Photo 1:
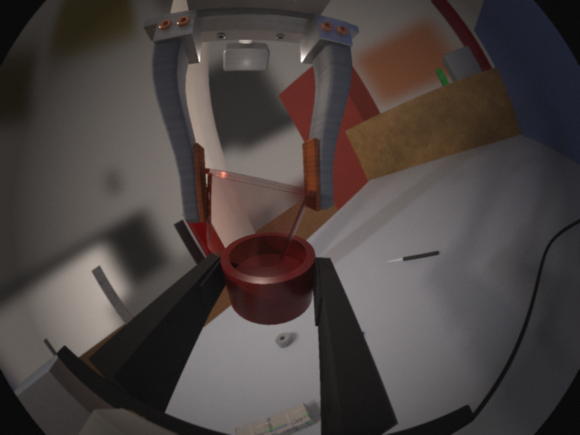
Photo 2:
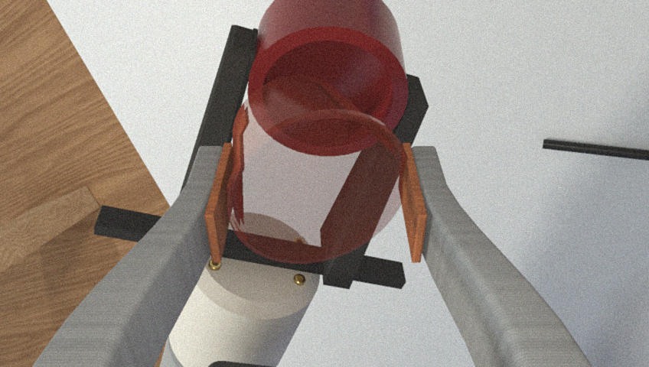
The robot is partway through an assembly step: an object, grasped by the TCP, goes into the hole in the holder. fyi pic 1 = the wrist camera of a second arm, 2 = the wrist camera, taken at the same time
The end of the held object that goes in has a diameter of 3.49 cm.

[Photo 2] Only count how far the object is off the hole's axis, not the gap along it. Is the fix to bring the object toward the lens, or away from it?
Toward the lens, 7 mm.
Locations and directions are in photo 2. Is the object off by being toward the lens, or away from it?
Away from the lens, 7 mm.
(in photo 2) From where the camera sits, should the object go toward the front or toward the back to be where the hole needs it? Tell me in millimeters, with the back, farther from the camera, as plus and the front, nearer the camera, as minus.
-7 mm
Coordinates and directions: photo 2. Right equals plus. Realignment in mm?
10 mm
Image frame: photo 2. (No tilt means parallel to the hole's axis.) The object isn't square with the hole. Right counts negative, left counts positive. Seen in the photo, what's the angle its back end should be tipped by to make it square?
16°
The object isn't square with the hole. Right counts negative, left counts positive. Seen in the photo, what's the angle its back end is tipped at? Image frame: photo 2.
-16°
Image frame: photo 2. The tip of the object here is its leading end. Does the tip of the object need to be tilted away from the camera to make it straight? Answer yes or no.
no
